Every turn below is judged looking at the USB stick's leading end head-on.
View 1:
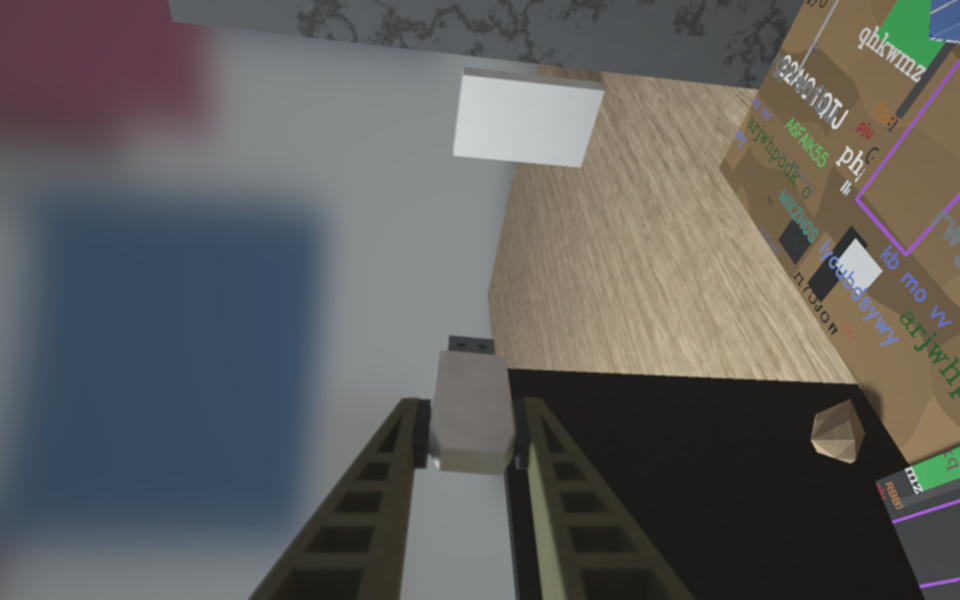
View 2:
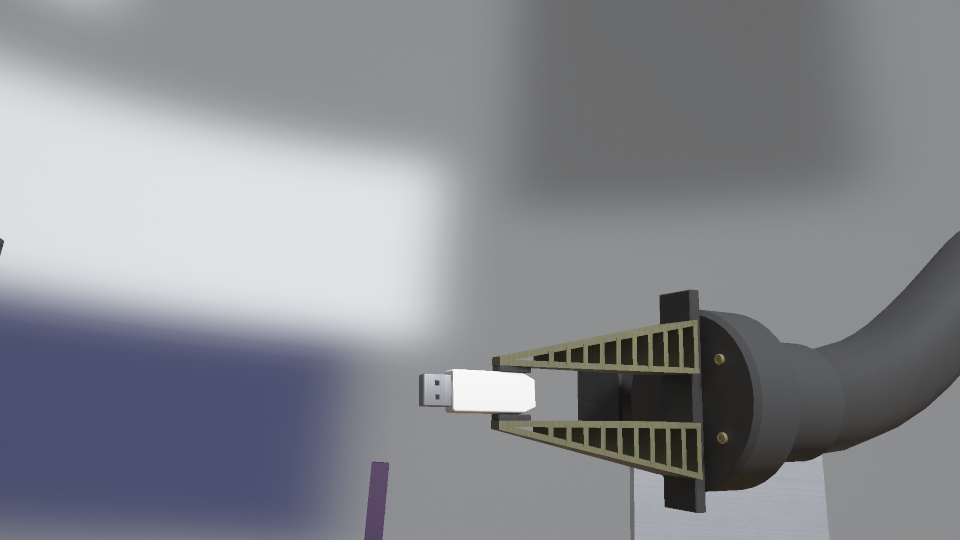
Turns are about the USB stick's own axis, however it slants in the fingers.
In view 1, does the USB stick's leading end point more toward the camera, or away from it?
Away
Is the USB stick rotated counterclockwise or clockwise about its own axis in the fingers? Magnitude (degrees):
Counterclockwise, 6°
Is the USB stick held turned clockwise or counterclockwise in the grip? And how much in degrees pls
Counterclockwise, 6°
